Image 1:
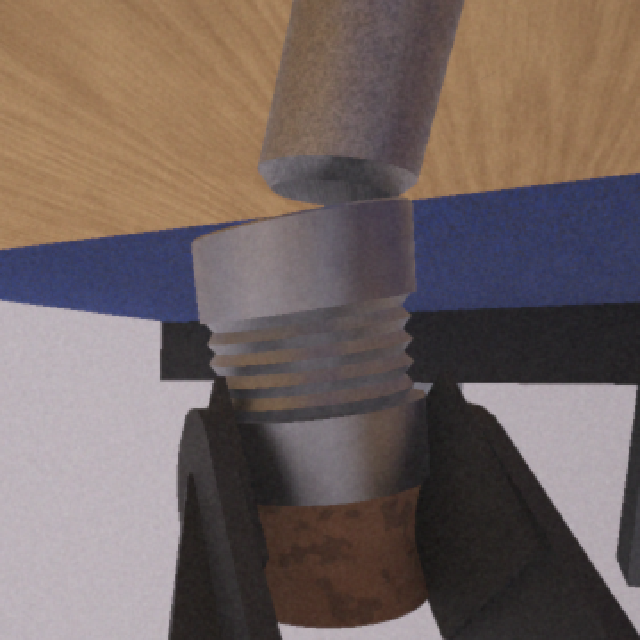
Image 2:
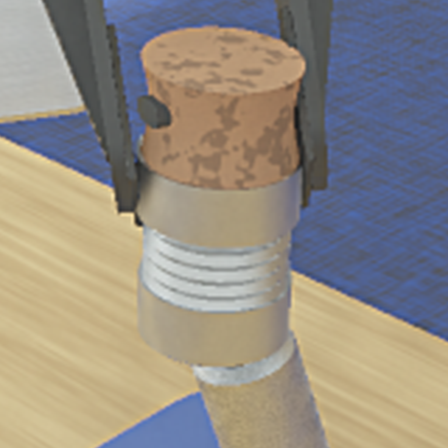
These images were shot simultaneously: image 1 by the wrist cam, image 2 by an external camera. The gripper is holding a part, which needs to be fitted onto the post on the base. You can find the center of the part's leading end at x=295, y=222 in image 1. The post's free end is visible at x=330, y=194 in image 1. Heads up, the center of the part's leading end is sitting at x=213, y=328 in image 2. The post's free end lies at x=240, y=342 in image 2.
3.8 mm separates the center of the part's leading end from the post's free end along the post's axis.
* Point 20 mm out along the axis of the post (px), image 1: x=290, y=363
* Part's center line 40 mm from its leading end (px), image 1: x=320, y=542
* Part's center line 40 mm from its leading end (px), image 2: x=222, y=99
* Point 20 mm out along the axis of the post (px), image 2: x=206, y=240
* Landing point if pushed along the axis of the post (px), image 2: x=219, y=346
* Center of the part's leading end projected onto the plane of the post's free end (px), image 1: x=303, y=188
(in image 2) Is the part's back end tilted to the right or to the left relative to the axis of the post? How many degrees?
Right, 18°
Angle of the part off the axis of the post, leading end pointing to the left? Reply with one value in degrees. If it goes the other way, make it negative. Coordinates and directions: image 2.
18
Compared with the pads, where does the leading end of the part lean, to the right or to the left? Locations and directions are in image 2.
Left
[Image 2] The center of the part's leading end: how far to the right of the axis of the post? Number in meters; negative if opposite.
-0.0034
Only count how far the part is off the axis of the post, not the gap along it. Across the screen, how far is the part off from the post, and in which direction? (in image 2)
3.4 mm to the left
